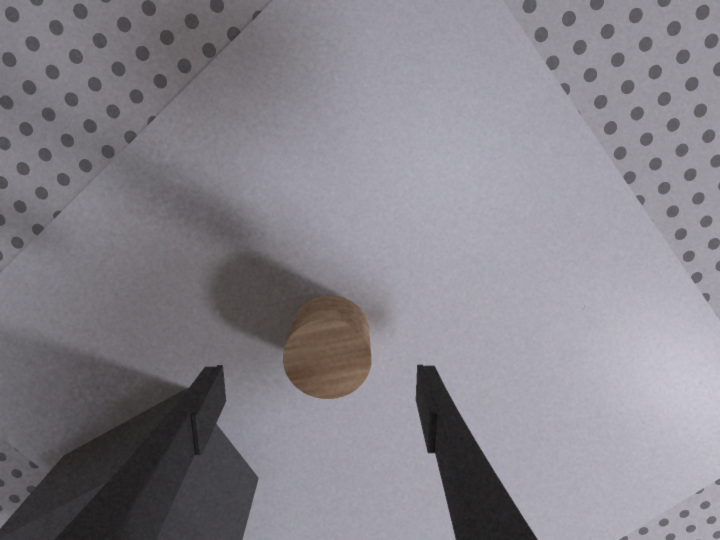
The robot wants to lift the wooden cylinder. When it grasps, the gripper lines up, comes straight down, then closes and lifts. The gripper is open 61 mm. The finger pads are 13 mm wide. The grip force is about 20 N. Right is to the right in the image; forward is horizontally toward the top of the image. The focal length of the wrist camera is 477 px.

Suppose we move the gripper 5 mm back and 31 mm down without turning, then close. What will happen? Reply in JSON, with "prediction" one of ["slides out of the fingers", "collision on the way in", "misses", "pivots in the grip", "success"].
{"prediction": "success"}

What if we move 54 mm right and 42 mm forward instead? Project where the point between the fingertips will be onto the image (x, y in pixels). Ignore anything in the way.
[500, 253]

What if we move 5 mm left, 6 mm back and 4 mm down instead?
[306, 393]

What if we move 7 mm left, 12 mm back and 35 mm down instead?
[310, 363]

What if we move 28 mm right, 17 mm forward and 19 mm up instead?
[418, 362]

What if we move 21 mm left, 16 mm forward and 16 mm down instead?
[261, 316]
